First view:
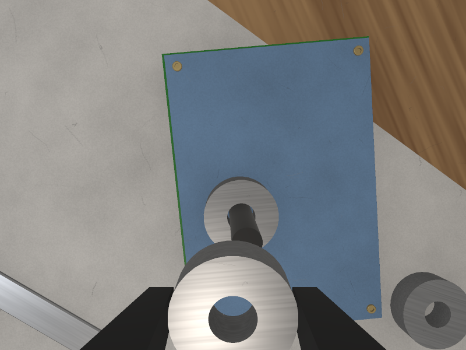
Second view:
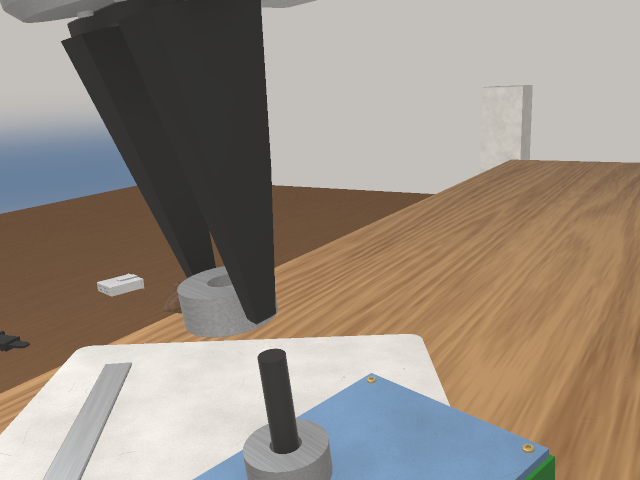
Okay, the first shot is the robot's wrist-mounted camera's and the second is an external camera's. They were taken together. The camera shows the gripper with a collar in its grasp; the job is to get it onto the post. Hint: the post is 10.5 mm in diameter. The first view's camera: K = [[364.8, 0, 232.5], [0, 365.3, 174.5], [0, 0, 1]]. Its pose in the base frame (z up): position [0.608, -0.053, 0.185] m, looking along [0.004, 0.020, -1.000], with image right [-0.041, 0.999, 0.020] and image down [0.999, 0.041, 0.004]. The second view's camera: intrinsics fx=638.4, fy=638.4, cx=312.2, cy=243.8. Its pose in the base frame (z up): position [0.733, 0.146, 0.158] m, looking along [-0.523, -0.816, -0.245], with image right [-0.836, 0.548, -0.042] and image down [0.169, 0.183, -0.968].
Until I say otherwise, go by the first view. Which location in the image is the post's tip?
(247, 242)

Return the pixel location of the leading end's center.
(232, 295)

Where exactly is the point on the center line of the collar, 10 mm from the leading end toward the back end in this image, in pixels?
(232, 312)

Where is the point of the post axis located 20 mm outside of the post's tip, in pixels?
(252, 263)

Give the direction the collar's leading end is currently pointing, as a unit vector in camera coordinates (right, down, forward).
[0.00, -0.11, 0.99]

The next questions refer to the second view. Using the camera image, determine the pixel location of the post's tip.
(271, 355)

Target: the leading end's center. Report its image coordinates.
(231, 317)

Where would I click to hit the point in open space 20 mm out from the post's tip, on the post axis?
(263, 305)

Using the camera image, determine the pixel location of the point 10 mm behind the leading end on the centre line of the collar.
(226, 290)

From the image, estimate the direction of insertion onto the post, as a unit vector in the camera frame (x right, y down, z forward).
[0.12, 0.94, 0.31]

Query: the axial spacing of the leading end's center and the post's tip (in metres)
0.018 m

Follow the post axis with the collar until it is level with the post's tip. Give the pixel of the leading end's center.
(239, 361)

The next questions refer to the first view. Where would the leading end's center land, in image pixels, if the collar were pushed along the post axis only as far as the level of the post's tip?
(231, 272)

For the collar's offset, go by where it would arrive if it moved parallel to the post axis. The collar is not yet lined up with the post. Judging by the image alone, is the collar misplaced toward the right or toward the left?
Toward the left

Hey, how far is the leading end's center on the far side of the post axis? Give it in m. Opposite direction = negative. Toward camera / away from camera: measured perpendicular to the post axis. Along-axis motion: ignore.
0.010

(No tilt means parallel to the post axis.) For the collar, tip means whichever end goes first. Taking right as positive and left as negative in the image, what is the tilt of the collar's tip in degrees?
2°
